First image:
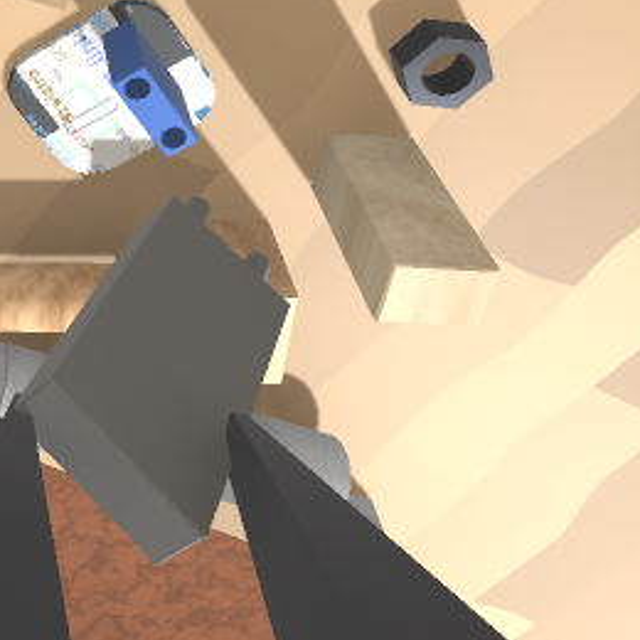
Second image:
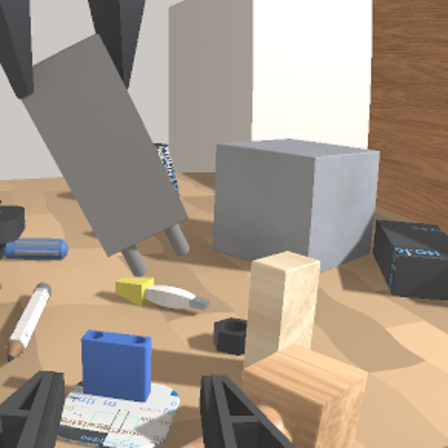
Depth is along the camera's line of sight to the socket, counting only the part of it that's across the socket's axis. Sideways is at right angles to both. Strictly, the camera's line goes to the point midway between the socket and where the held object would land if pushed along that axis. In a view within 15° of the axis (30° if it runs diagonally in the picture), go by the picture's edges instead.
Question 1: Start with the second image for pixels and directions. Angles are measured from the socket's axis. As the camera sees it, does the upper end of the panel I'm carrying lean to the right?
No

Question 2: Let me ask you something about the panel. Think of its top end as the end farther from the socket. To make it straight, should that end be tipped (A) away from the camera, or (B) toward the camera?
A

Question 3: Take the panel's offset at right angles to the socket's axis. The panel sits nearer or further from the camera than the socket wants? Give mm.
Nearer, 1.3 mm.

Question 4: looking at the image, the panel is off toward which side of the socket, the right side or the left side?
the right side

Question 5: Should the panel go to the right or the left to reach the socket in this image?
The left

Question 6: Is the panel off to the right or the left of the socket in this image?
The right

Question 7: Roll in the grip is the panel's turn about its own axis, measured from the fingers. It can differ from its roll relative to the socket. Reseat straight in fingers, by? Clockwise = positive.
-32°

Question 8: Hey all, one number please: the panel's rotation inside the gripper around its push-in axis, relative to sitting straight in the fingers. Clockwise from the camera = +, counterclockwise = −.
32°

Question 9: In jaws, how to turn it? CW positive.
-32°

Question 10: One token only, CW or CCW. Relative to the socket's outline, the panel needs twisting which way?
CW

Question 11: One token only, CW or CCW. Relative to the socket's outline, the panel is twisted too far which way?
CCW
